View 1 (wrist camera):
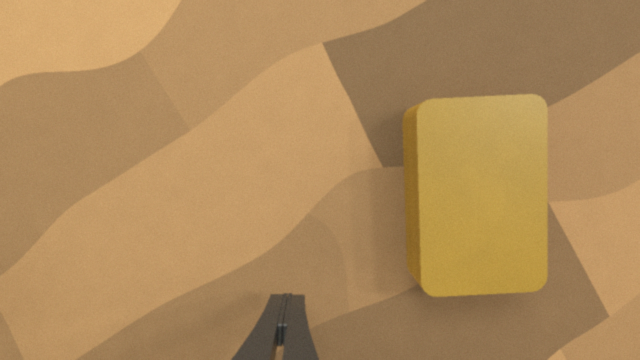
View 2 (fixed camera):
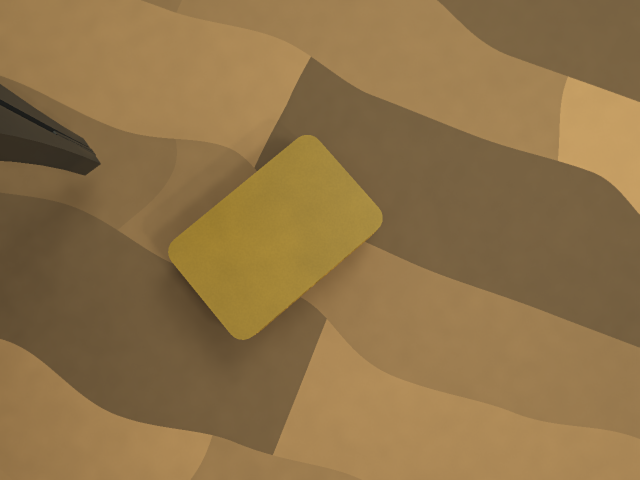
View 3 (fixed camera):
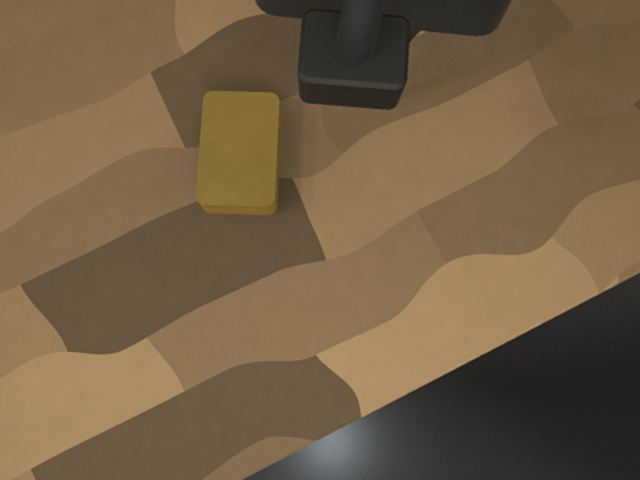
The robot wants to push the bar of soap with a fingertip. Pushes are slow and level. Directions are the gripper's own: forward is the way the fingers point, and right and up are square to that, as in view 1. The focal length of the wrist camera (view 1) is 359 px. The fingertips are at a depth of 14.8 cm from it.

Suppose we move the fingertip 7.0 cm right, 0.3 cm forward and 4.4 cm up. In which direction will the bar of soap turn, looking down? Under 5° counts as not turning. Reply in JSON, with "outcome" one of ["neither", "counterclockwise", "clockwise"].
{"outcome": "neither"}
